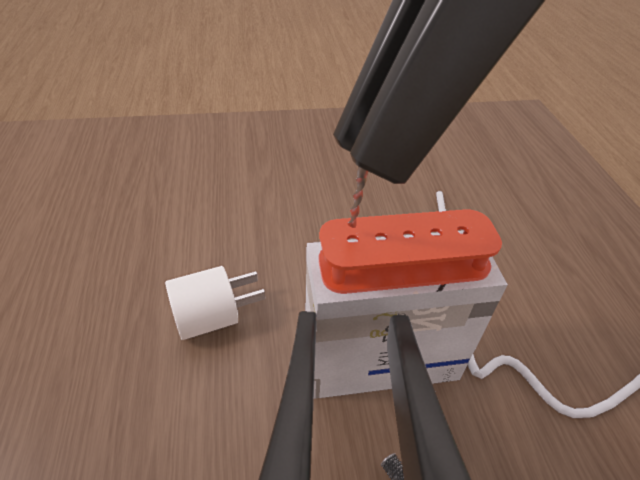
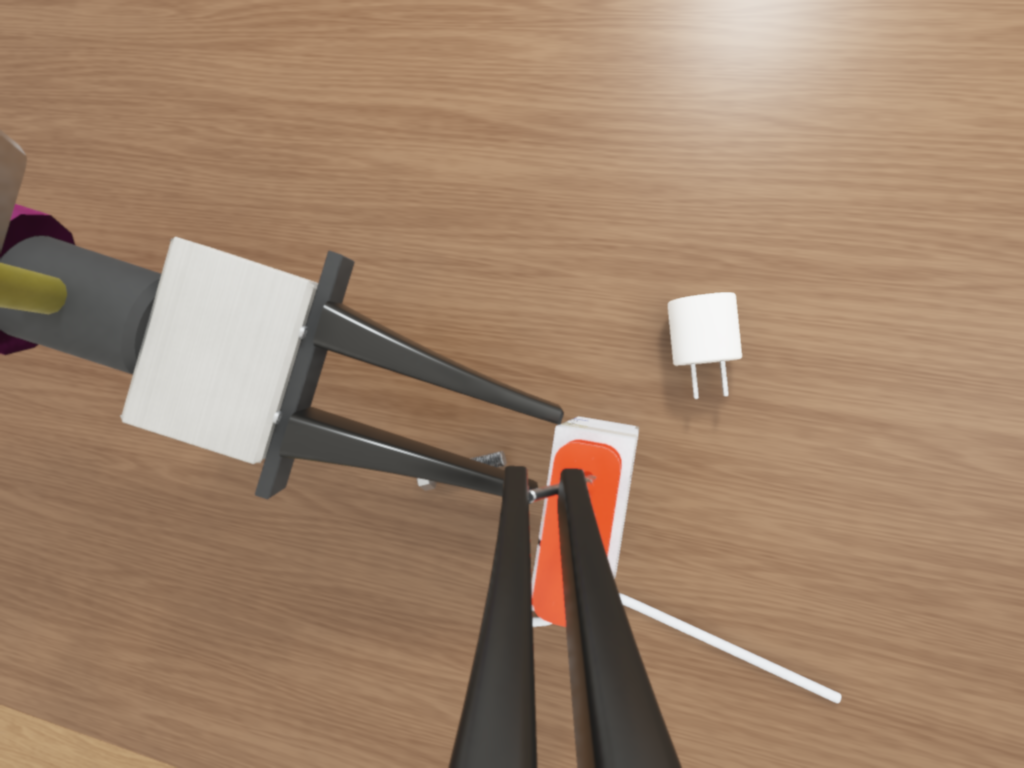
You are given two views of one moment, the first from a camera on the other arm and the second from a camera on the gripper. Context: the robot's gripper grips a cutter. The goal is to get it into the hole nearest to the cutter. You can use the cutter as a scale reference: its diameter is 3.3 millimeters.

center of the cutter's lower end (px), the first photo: (351, 225)
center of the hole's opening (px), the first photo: (353, 239)
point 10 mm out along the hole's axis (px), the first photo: (355, 218)
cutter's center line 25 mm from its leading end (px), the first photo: (360, 181)
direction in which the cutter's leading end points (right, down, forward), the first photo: [-0.07, 0.50, 0.86]
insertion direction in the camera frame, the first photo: [-0.05, 0.69, 0.72]
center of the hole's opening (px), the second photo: (587, 477)
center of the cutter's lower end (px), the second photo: (592, 479)
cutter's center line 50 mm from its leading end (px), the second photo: (530, 496)
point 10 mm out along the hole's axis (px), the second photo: (584, 482)
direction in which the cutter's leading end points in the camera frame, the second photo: [0.45, 0.05, 0.89]
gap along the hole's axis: 4.4 mm
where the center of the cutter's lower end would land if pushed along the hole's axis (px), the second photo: (594, 477)
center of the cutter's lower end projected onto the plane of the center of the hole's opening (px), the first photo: (350, 234)
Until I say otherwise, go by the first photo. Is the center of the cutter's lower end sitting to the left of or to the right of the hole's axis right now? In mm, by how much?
left, 1.1 mm
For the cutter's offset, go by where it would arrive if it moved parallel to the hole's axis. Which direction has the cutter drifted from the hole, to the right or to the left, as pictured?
It has drifted to the left.
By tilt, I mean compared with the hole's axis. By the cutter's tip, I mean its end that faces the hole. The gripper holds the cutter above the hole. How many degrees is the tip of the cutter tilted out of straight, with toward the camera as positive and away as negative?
-14°
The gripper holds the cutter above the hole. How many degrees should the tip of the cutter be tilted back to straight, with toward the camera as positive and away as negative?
+14°
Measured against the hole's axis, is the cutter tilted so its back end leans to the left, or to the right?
right
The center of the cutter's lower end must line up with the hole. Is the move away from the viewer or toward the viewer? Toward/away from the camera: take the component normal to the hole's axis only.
toward
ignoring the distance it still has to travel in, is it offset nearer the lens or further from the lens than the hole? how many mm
further from the lens, 2.1 mm
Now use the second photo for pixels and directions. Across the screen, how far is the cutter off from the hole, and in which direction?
2.4 mm to the right
